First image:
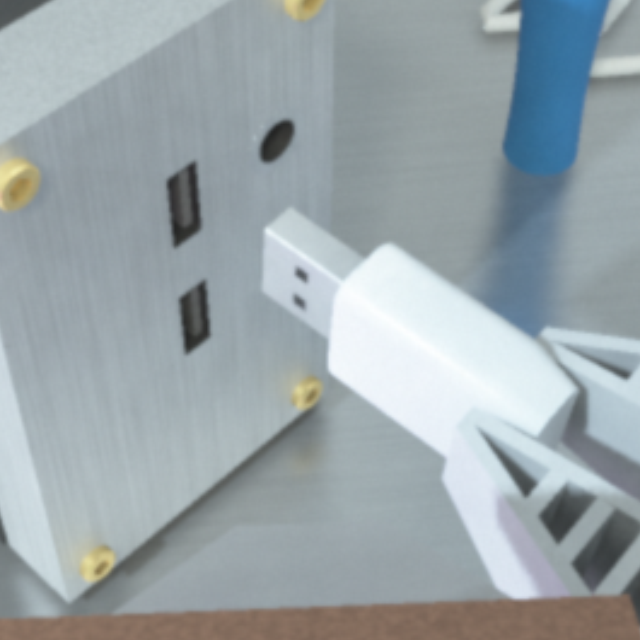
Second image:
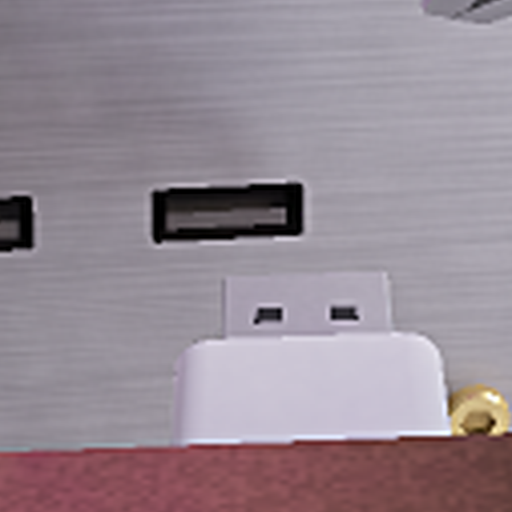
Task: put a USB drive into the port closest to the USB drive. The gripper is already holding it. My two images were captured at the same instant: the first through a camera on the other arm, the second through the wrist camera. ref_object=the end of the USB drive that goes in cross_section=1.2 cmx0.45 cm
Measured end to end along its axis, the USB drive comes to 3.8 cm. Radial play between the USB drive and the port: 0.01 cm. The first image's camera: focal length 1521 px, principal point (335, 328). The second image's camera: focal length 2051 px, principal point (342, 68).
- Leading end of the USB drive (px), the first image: (274, 249)
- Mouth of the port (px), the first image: (184, 205)
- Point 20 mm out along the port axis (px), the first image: (302, 295)
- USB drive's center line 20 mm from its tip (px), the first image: (414, 347)
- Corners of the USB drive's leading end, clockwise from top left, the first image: (263, 228), (289, 204), (286, 268), (260, 291)
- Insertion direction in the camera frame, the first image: [-0.72, -0.55, 0.43]
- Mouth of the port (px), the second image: (228, 212)
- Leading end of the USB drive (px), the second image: (305, 298)
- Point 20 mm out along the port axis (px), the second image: (248, 329)
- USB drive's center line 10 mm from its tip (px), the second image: (308, 375)
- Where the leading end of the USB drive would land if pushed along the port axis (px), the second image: (284, 209)
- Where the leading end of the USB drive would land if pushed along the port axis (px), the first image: (182, 178)
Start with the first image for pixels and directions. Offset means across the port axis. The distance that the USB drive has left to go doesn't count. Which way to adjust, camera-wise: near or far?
Far.
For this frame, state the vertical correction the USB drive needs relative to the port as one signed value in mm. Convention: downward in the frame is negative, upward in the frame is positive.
-2.3 mm
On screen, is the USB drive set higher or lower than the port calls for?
higher
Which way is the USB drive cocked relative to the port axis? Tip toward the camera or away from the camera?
Toward
